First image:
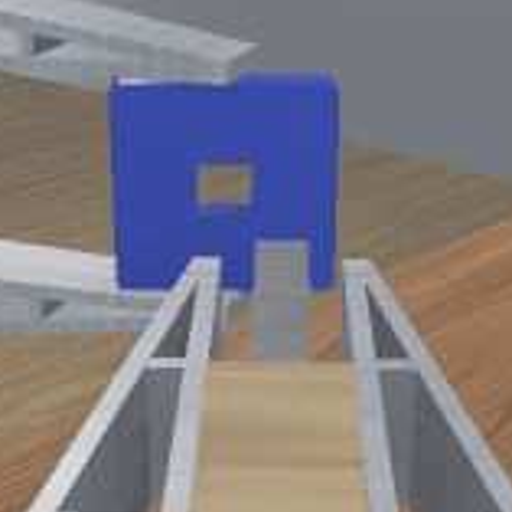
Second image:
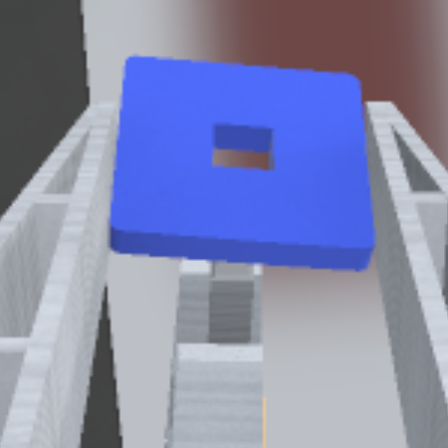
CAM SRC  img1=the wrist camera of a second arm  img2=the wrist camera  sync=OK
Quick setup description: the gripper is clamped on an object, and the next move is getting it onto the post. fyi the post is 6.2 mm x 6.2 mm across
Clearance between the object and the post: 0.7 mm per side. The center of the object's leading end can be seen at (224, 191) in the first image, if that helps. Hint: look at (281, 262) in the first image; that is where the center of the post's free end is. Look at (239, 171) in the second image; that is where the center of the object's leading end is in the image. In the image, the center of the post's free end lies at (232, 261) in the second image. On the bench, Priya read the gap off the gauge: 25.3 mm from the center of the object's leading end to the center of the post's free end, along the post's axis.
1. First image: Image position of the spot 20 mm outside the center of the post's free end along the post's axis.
(282, 205)

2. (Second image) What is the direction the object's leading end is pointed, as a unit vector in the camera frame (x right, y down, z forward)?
[-0.11, 0.76, 0.64]

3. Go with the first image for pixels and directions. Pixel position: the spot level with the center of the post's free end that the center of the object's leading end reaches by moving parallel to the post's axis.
(216, 262)

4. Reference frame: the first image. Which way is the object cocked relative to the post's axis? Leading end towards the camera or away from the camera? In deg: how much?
4° away

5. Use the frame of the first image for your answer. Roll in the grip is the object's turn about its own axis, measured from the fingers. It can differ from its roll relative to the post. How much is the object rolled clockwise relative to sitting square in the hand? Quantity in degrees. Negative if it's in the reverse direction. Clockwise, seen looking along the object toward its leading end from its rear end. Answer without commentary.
0

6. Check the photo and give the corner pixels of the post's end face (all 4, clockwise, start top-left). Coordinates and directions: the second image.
(216, 249), (249, 250), (249, 274), (215, 273)

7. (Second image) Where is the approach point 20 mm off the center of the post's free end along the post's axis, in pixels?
(238, 159)

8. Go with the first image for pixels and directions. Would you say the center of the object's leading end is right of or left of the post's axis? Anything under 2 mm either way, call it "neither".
Left

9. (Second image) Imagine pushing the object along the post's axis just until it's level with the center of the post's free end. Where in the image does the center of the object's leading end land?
(232, 303)
